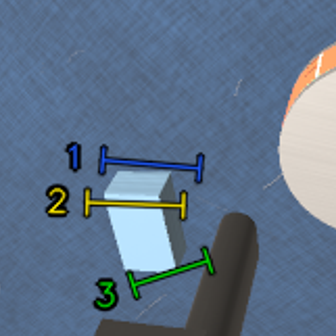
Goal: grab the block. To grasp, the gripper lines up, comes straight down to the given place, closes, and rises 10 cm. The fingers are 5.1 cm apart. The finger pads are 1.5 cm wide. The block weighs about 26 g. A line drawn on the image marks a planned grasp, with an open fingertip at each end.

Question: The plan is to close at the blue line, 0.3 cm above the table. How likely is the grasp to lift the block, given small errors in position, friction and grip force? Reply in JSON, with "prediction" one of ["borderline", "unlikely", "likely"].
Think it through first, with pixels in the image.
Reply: Open fingertips: (102, 160) and (199, 168)
Way in: clear.
The fingers overlap it by 1.9 cm from their tips.
They only catch its edge, so the first finger pushes it aside.
Answer: {"prediction": "unlikely"}
